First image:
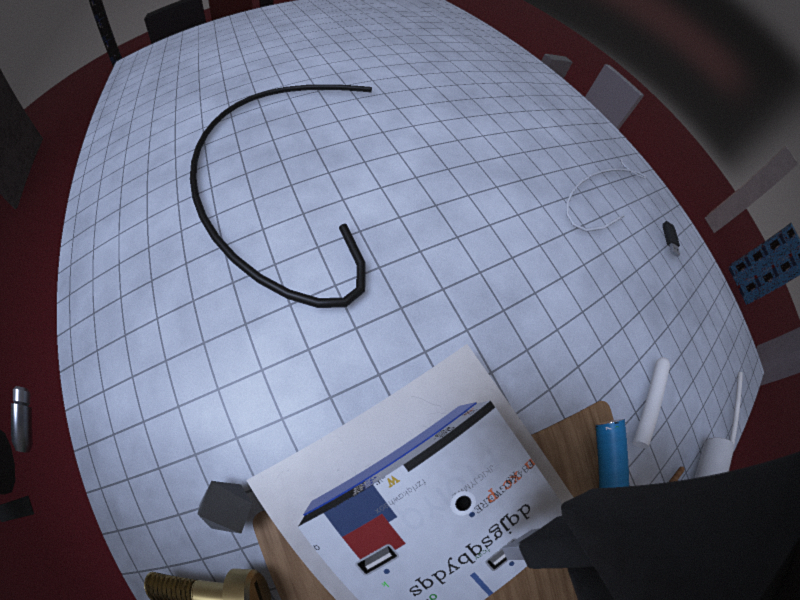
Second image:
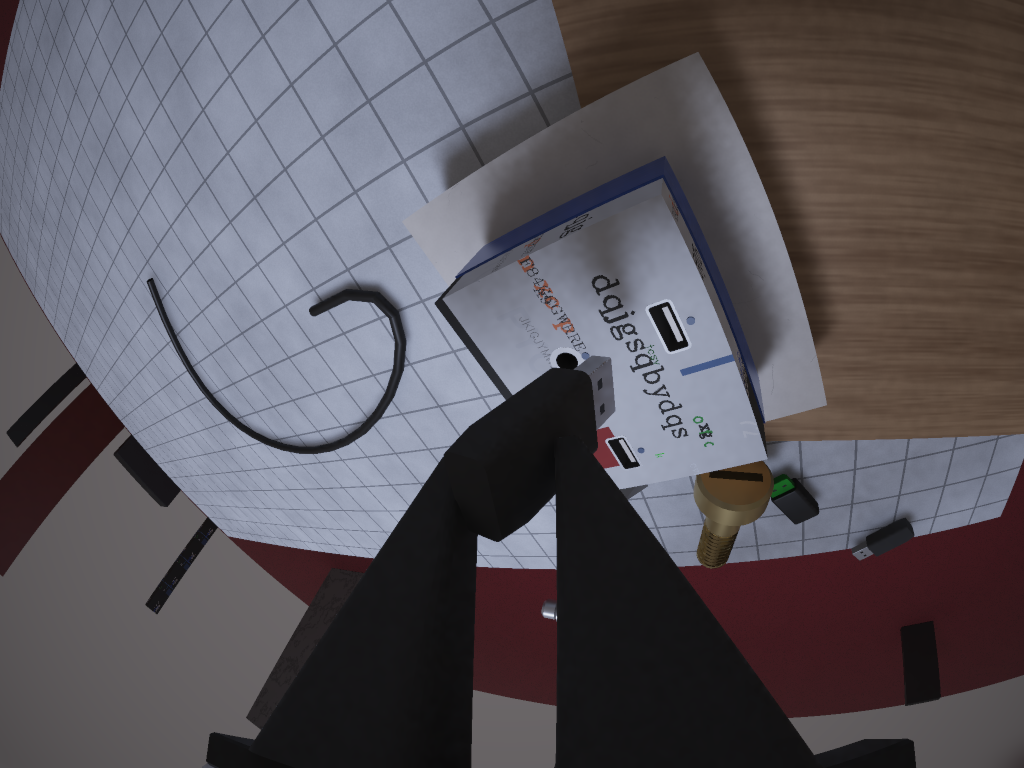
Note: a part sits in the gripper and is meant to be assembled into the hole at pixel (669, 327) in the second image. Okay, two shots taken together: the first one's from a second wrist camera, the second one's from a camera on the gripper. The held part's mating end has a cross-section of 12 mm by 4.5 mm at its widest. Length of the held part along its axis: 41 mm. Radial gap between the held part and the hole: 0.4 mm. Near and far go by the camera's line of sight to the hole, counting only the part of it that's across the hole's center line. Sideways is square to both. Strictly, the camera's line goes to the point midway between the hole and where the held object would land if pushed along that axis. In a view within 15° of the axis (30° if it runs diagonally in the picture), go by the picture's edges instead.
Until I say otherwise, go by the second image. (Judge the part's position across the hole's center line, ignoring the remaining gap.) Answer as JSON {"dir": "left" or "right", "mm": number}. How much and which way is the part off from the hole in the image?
{"dir": "left", "mm": 11.9}

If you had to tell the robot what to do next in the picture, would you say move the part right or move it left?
I'd say move it right.

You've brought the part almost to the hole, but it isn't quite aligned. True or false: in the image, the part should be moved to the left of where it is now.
False

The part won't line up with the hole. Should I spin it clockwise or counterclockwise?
Spin it 17.5° counterclockwise.

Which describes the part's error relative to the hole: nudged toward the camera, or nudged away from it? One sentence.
It's nudged away from the camera.

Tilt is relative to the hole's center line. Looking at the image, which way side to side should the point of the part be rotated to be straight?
Left

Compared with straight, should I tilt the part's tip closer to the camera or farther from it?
Closer to the camera.

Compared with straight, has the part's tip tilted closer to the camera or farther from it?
Farther from the camera.
